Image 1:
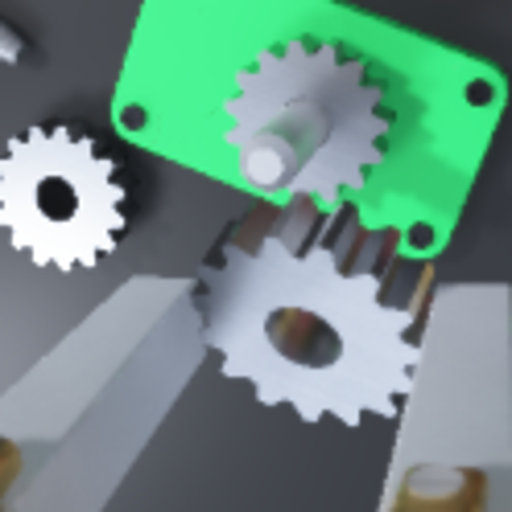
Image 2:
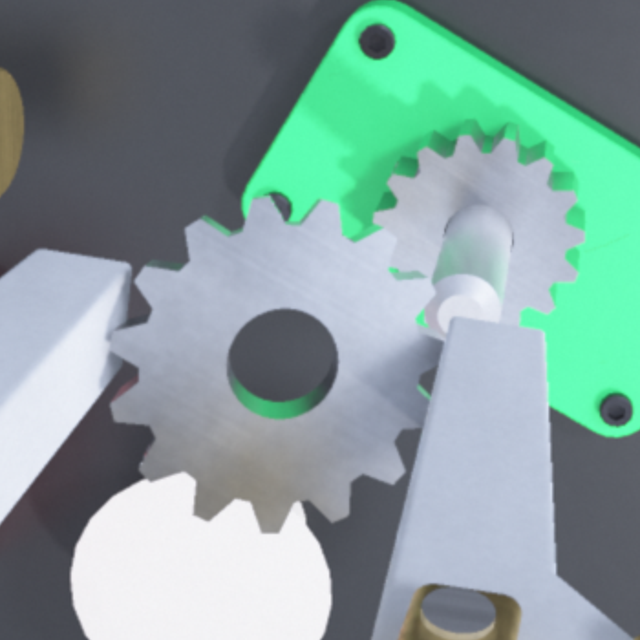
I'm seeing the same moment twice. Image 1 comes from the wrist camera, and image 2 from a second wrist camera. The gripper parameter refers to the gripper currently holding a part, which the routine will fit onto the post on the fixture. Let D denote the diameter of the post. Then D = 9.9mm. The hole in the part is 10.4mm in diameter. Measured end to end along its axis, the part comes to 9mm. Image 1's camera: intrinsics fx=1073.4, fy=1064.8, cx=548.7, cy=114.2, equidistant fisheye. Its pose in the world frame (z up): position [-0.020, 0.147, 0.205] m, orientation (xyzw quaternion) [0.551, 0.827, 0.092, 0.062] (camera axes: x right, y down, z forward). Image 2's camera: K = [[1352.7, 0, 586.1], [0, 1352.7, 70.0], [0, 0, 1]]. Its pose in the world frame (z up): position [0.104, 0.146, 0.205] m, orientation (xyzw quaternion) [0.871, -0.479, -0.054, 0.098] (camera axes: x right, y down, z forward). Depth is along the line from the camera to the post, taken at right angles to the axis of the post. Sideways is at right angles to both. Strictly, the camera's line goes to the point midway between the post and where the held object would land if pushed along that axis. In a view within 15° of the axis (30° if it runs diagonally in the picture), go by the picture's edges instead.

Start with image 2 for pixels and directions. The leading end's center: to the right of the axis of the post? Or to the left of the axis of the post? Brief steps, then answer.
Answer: Leading end at [281, 350], post at [460, 316]
Gap along the axis ≈ 32.6 mm
Pushed straight on, it lands at [339, 239]
Its miss has a component of 140.6 px left
Scale that way ≈ 7.99 px/mm
Offset = 140.6 / 7.99 = 17.6 mm
Final answer: Left
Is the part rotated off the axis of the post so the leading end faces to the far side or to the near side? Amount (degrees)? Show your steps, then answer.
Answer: Leading end at [281, 350]
10 mm back along its center line: [283, 364]
If it were straight, that would be at [258, 395]
The difference has a component of 33.6 px to the near side
At about 9.75 px/mm, that's 33.6 / 9.75 = 3.4 mm
Its back end leans asin(3.4 / 10) = 20° that way, so its leading end points to the far side
Final answer: Far side, 20°
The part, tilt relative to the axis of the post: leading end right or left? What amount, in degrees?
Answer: Left, 7°
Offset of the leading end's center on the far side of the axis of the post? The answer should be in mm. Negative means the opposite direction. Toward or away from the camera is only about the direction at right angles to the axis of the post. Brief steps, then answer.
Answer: Image 2: leading end at [281, 350], post at [460, 316]
Image 1: leading end at [328, 289], post at [264, 166]
Let g be the gap along the axis, d the offset away from image 2's camera, and s the offset to the right in image 2
s ≈ -17.6 mm
In image 2 it looks 7.0 mm out along the axis: 0.4 g + 0.91 d + 0.11 s = 7.0
In image 1 it looks 6.1 mm out along the axis: 0.37 g - 0.76 d + 0.53 s = 6.1
Solving: g = 32.5 mm, d = -4.5 mm
Final answer: -4.5
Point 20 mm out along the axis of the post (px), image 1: [229, 203]
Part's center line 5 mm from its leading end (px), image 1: [315, 314]
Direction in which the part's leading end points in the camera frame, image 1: [0.18, -0.51, 0.84]
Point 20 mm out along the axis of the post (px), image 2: [444, 388]
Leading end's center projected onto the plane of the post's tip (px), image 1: [368, 212]
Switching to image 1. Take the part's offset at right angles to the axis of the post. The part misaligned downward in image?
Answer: Yes
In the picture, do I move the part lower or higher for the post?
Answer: Move it higher in the picture.
